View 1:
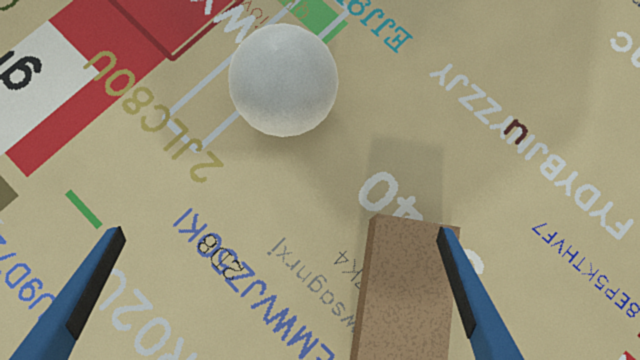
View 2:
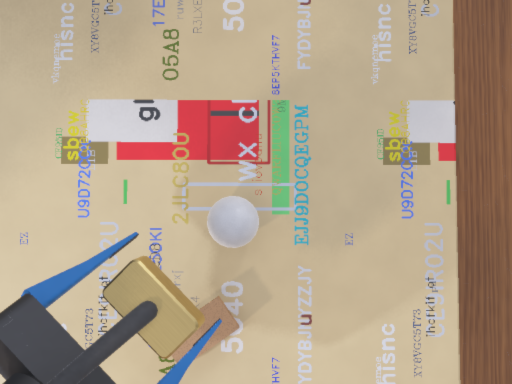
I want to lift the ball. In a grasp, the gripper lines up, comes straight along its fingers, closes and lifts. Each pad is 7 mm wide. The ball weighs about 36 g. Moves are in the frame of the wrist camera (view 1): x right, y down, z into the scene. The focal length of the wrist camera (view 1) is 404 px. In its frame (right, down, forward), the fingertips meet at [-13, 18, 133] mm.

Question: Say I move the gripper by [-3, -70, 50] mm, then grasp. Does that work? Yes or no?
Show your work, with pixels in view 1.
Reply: Open fingertips: [171, 63] and [399, 65]
Their height above the table: 24 mm
Way in: clear.
The fingers overlap it by 31 mm from their tips.
Width at the pads: 47 mm
Once gripped, the pads press on it about 15° from head-on.
Weight: about 36 g
Center of mass: [283, 82]
The pads can hold that.
Answer: Yes
